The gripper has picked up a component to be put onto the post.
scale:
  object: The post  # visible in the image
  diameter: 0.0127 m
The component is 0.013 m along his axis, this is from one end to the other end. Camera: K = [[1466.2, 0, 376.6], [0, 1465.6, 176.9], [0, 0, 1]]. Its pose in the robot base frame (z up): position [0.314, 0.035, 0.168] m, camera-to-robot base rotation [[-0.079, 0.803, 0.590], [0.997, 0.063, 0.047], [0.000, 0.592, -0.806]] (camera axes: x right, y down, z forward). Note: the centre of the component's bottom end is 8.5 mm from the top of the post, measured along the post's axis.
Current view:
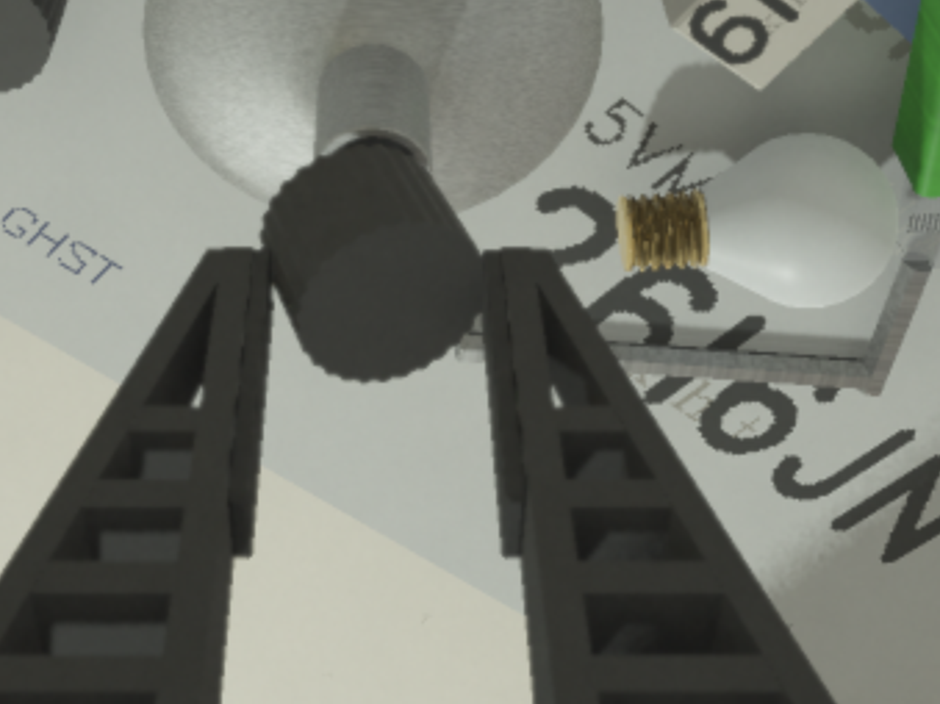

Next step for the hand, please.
Tilt the component's rear end 19° to the left, pivoting on its leading end. Shift the component 2.2 mm to the right. Then slide it straight on.
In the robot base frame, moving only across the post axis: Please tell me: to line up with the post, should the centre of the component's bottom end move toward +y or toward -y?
+y
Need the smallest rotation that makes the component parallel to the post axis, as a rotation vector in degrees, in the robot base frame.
[19, 3, 0]
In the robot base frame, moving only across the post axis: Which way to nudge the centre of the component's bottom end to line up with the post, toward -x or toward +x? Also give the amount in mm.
+x, 0.1 mm
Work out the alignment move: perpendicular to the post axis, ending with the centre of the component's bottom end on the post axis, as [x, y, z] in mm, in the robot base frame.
[0.1, 2.2, 0.0]
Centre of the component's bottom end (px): (350, 224)
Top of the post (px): (372, 177)
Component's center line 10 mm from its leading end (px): (382, 283)
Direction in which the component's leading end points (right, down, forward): [-0.32, -0.54, 0.78]
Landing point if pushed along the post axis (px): (351, 174)
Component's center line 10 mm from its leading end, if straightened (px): (348, 289)
